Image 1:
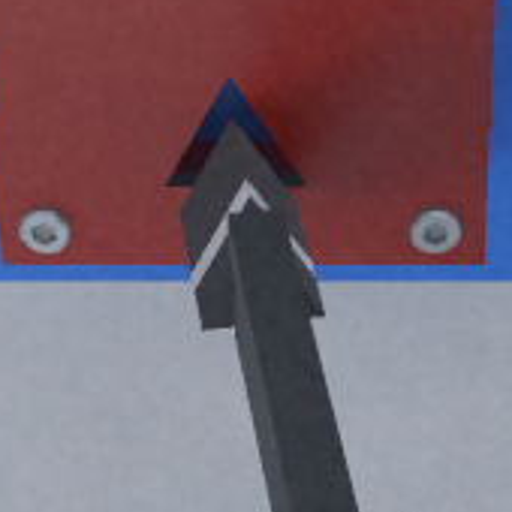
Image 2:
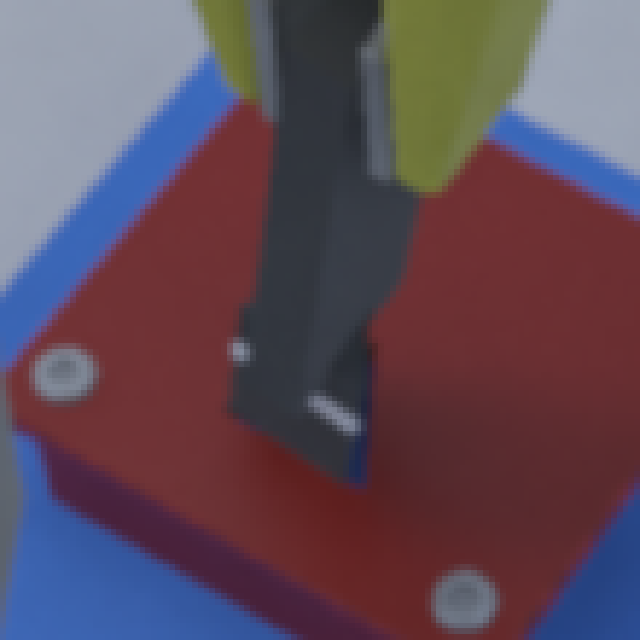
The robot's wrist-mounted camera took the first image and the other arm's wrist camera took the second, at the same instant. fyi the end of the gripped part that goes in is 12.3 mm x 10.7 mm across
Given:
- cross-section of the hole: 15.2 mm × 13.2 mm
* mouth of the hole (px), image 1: (233, 150)
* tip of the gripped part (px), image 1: (235, 174)
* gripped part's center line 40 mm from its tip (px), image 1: (292, 425)
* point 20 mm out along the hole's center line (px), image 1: (222, 263)
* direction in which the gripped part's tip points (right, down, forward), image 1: [-0.18, -0.72, 0.66]
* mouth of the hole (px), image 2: (320, 413)
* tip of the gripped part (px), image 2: (308, 419)
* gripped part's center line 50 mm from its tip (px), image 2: (357, 137)
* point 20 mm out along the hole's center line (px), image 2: (305, 286)
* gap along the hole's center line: 1.7 mm
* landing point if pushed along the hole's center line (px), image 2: (310, 429)
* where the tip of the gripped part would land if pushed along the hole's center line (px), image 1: (235, 165)
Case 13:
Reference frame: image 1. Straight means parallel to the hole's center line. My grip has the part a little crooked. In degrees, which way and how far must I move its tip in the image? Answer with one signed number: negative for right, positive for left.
-11°
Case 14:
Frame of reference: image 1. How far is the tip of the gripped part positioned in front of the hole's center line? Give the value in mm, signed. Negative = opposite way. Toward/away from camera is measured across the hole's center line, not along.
-1.8
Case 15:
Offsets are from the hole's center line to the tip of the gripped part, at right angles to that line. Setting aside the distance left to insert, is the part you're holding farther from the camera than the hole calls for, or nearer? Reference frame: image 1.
Farther
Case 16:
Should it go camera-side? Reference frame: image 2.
No.
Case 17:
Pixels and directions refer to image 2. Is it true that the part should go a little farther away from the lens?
Yes
